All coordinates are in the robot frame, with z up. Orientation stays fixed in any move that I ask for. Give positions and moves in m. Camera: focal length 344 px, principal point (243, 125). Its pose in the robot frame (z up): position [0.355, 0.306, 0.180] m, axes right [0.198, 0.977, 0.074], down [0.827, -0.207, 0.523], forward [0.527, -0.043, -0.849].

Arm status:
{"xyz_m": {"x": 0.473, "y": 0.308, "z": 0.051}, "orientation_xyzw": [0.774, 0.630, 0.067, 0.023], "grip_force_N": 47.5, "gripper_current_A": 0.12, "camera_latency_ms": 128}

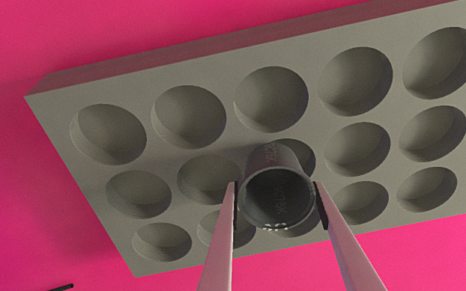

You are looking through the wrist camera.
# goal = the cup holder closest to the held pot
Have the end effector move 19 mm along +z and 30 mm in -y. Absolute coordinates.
{"x": 0.473, "y": 0.278, "z": 0.070}
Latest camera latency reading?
128 ms
